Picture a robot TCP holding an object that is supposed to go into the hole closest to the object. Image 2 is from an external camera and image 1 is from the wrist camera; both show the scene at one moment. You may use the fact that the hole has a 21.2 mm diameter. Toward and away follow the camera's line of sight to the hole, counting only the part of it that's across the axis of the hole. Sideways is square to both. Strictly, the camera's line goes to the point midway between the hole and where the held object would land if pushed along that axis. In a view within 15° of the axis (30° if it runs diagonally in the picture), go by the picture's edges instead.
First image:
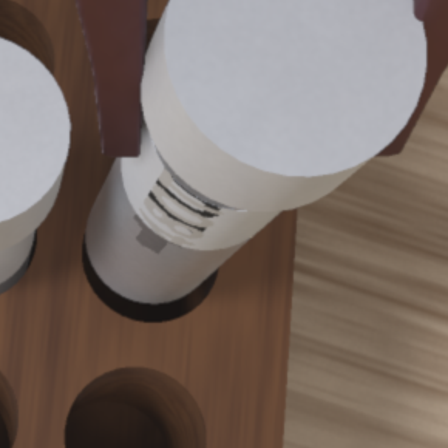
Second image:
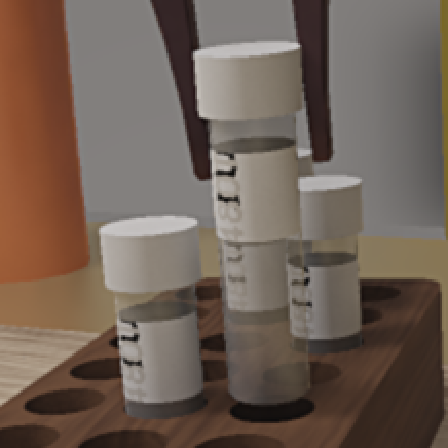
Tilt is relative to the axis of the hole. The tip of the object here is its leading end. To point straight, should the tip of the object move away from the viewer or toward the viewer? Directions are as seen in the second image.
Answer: toward
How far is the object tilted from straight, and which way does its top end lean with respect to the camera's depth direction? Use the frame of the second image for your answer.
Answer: 3 degrees, top end toward the camera
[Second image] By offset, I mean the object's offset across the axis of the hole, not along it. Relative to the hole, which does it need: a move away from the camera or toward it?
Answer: toward
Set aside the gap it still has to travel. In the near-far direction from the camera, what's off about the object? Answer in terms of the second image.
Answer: It's too far from the camera.
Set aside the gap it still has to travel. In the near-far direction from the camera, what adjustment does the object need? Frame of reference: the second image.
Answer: Move it nearer the camera.
